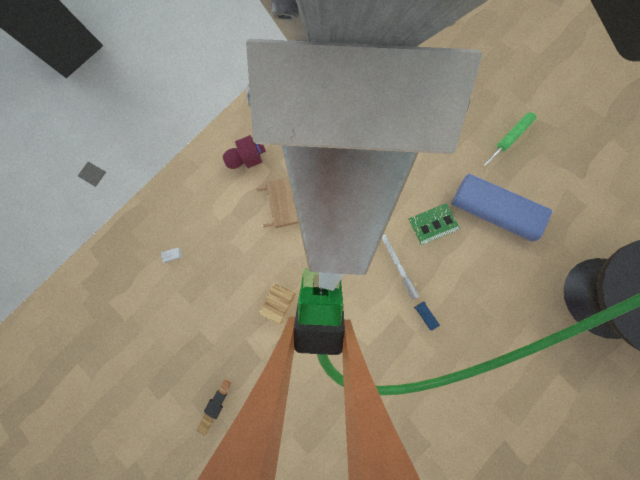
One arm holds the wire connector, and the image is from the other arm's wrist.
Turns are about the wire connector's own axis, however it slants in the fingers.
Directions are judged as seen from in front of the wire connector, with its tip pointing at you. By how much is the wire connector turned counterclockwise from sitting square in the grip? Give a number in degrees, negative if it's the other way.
22

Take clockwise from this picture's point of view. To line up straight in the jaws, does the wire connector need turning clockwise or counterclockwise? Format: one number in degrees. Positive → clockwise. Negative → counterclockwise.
-22
